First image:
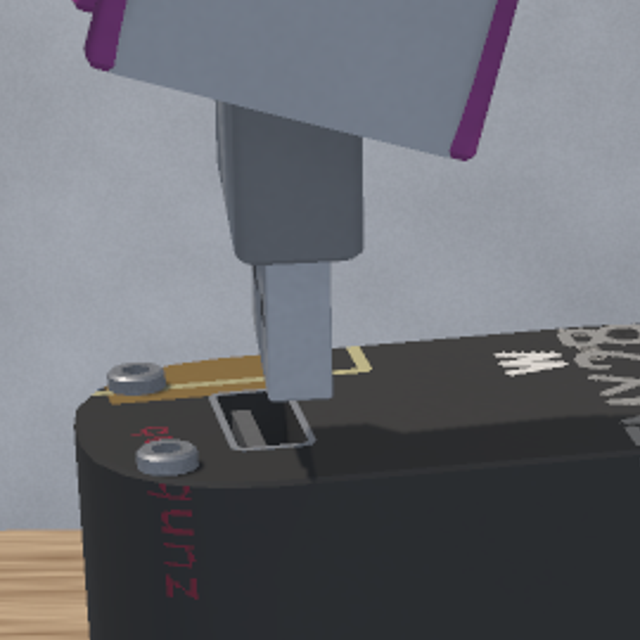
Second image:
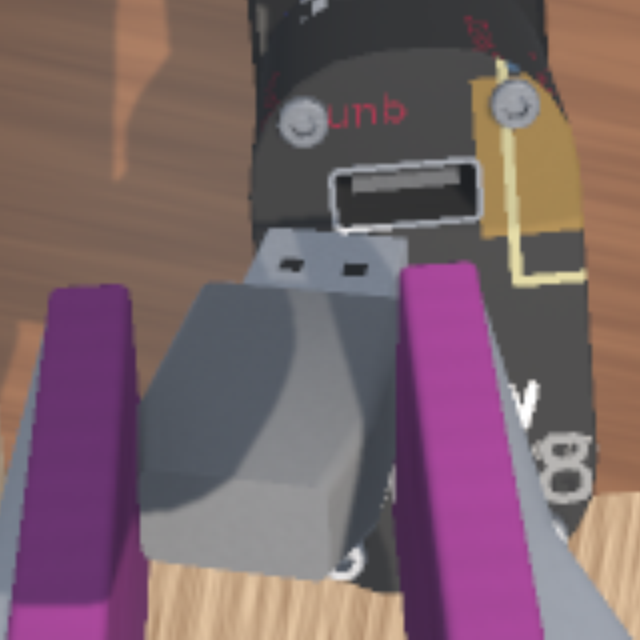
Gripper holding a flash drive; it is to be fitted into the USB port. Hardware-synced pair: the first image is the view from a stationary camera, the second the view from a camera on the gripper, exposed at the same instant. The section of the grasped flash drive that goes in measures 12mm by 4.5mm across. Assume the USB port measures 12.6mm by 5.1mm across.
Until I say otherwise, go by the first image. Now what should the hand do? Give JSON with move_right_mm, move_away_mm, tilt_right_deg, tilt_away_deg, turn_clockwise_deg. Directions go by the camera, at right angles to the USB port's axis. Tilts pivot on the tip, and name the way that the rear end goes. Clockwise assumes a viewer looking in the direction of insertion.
{"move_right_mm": -2.5, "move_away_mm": 6.0, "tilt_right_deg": -2, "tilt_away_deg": 12, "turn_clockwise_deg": -3}
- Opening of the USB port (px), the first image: (261,419)
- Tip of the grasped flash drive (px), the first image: (292,359)
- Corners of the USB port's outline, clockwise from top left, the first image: (215,395), (283,389), (309,443), (238,449)
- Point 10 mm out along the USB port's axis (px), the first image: (252,287)
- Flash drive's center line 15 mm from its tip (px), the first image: (288,172)
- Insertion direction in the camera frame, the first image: [0.09, 0.98, 0.18]
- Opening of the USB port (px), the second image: (406,194)
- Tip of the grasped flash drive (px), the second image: (338,255)
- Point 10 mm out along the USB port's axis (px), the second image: (412,253)
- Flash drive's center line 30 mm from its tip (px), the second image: (243,497)
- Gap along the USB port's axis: 6.3 mm
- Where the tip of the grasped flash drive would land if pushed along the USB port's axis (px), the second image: (337,218)
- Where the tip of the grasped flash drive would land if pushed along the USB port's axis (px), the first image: (297,444)
